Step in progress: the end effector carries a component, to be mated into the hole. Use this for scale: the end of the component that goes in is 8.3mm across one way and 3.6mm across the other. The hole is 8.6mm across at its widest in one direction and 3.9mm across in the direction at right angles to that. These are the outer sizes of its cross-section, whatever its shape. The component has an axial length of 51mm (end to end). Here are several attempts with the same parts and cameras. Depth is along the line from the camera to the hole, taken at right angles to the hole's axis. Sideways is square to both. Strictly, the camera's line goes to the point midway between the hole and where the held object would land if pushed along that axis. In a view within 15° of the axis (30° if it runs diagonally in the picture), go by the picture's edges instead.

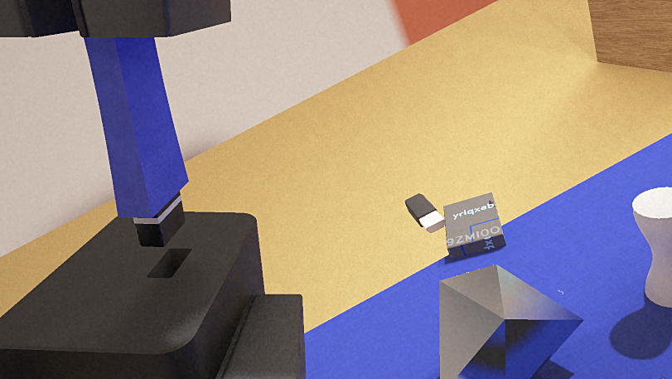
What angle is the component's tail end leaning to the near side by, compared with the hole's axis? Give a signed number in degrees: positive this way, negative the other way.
0
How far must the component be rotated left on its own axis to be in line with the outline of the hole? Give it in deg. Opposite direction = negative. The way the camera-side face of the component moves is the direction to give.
0

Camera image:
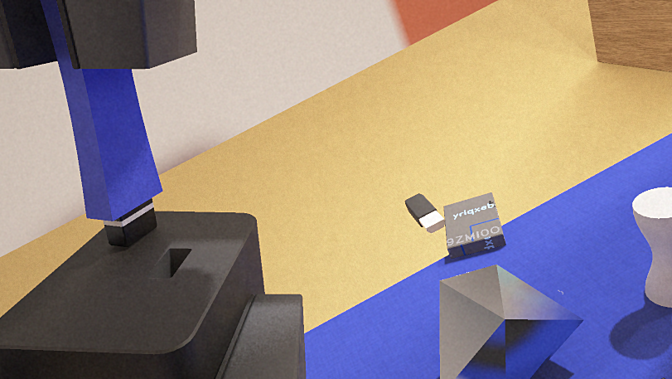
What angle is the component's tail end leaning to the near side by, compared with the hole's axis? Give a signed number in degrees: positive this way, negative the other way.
-1
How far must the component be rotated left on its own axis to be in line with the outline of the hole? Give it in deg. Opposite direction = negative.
-10

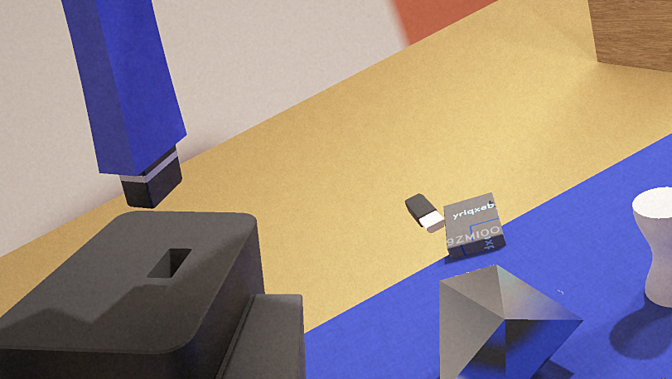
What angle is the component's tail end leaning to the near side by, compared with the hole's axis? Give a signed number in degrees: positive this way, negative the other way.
5
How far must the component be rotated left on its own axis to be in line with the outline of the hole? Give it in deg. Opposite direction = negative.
-5

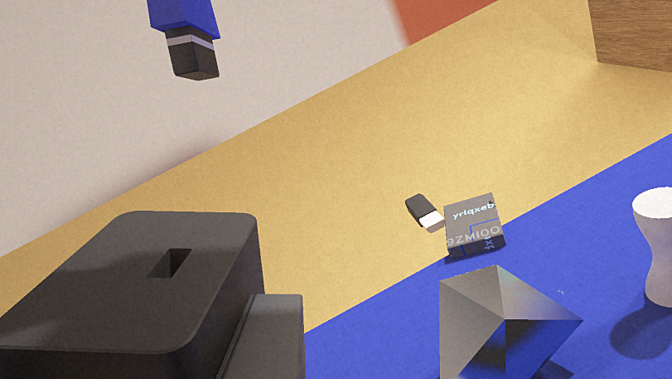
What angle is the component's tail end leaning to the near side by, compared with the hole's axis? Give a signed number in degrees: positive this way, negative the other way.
-18
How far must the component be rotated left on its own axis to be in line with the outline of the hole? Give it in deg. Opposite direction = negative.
1
